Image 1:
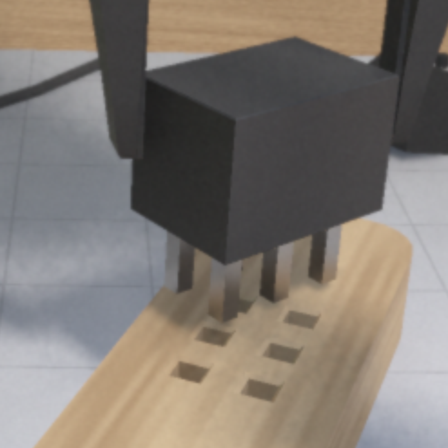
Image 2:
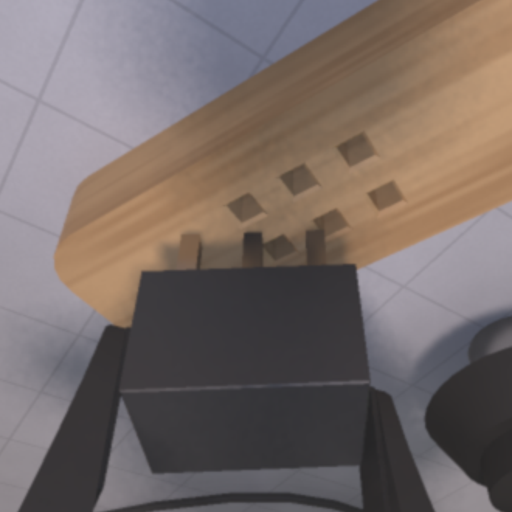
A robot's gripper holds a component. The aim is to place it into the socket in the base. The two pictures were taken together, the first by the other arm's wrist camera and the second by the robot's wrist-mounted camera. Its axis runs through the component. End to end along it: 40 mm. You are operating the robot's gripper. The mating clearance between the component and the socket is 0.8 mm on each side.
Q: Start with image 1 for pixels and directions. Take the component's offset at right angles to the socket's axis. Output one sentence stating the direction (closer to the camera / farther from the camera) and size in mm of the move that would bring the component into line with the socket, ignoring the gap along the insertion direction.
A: Move it 17 mm closer to the camera.

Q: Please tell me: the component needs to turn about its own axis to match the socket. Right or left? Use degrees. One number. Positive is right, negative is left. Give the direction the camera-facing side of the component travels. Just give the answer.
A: 30.2

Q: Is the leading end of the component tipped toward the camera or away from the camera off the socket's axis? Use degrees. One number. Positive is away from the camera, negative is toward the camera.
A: -0.1

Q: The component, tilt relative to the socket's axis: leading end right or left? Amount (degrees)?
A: 0.1° left

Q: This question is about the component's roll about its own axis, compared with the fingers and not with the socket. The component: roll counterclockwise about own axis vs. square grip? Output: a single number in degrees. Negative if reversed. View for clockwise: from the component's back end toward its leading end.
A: 25.1
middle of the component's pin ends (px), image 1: [250, 282]
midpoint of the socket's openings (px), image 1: [246, 341]
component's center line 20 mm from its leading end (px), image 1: [259, 182]
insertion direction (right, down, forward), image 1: [-0.02, 0.91, 0.41]
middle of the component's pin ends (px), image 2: [255, 261]
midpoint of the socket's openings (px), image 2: [315, 205]
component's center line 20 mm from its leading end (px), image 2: [253, 337]
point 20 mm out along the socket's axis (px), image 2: [320, 279]
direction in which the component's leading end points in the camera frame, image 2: [-0.04, -0.75, 0.66]
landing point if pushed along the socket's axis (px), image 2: [255, 255]
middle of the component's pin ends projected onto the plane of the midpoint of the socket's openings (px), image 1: [250, 291]

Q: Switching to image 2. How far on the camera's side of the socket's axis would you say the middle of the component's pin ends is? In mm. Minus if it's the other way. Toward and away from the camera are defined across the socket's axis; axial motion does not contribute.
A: -13

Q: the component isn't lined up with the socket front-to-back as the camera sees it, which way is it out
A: back, away from the camera
